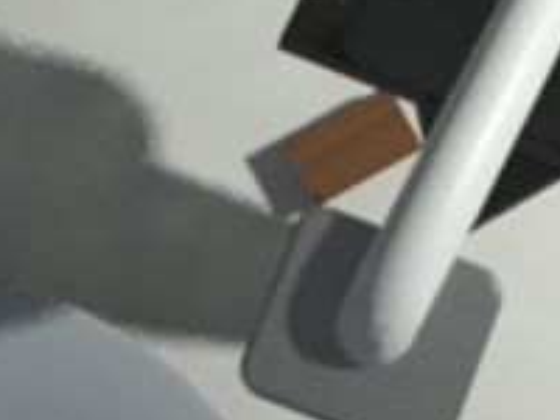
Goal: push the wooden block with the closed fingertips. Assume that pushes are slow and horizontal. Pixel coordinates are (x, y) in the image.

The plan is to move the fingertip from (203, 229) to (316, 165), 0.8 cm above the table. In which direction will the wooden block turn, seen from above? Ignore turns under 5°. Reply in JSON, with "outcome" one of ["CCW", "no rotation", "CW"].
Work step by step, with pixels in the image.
In the image, it goes mostly right.
The center of mass is at (353, 146).
The push's line passes through the center of mass.
Pushing right, through the center of mass, slides it with almost no turn.
Answer: {"outcome": "no rotation"}
